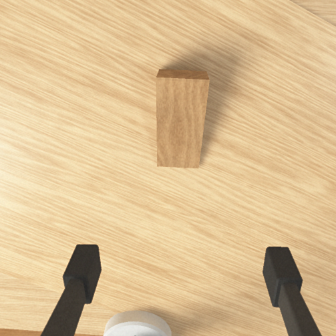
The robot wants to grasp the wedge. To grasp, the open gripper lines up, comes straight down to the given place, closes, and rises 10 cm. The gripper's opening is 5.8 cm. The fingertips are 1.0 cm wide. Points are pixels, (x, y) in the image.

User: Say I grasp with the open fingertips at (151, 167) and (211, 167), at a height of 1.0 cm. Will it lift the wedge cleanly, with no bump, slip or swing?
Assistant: No.
